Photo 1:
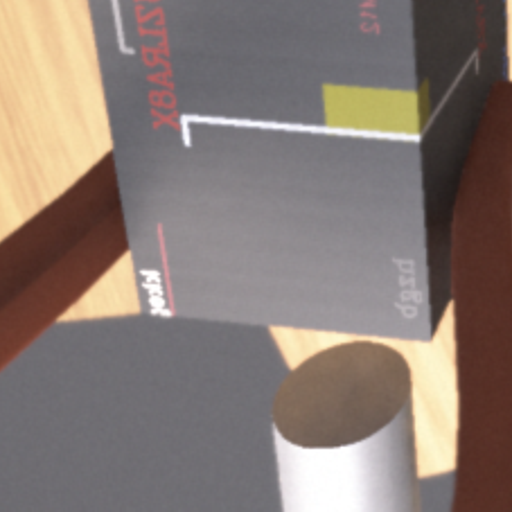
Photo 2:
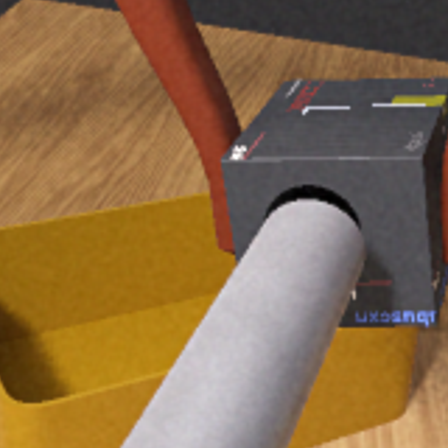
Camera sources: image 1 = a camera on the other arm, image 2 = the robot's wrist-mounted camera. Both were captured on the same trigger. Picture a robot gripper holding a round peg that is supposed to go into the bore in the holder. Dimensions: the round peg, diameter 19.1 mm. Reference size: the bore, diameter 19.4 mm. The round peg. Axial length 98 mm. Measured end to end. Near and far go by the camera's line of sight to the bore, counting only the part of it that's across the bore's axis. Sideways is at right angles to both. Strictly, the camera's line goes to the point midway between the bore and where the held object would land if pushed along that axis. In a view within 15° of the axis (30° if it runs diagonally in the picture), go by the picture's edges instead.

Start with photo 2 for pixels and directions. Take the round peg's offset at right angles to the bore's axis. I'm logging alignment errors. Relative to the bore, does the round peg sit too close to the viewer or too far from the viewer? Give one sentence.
It sits too close to the viewer.

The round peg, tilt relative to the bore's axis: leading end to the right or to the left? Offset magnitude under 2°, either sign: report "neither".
neither

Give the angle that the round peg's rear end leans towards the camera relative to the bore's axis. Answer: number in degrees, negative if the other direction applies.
0

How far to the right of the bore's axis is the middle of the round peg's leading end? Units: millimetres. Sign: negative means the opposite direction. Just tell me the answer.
+1.6

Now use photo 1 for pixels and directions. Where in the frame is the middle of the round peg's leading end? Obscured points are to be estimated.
[343, 391]

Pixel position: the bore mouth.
[315, 247]

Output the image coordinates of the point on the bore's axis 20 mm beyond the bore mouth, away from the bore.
[326, 357]

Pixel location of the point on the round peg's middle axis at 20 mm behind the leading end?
[353, 496]

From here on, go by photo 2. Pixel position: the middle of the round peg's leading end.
[312, 248]

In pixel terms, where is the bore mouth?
[312, 230]

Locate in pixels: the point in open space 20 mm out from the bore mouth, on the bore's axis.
[287, 277]

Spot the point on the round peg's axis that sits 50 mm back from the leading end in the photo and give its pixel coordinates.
[230, 406]

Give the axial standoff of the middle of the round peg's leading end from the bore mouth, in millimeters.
19.9 mm

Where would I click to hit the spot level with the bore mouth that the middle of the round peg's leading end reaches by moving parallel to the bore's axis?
[336, 203]

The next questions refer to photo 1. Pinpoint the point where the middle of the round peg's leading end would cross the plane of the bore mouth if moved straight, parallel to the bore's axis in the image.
[332, 278]

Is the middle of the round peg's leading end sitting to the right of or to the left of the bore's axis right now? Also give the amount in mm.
Right, 1.8 mm

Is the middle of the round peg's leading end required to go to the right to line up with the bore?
No
